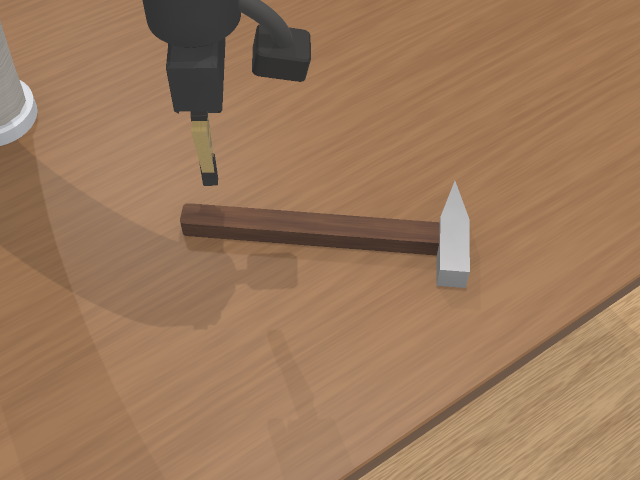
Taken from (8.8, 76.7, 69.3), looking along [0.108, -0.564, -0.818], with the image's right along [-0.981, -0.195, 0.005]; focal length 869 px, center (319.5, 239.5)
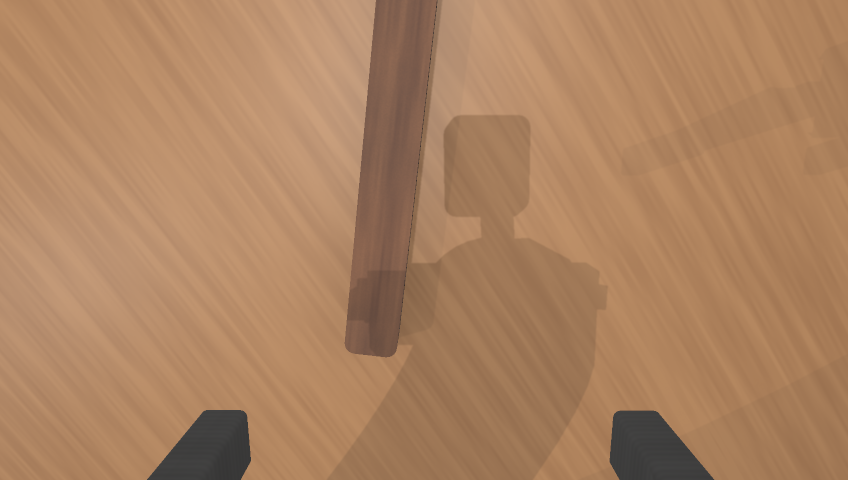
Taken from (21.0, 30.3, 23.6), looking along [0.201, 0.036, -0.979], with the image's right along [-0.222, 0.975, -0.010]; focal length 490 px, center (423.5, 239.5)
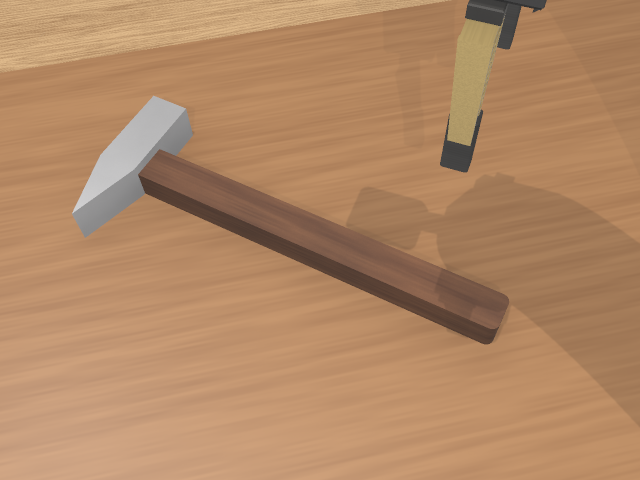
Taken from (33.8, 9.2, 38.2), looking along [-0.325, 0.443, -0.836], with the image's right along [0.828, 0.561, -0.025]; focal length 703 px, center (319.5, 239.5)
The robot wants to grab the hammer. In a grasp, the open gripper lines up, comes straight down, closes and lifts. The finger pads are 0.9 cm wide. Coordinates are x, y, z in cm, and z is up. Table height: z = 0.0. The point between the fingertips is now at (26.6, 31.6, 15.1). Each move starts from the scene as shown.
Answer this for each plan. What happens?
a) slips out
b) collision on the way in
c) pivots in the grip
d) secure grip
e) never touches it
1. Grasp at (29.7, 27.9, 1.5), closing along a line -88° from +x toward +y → c
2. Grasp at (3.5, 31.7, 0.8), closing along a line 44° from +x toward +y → a
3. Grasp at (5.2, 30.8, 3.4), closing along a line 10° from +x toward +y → e
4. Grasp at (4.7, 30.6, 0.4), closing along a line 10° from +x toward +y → d
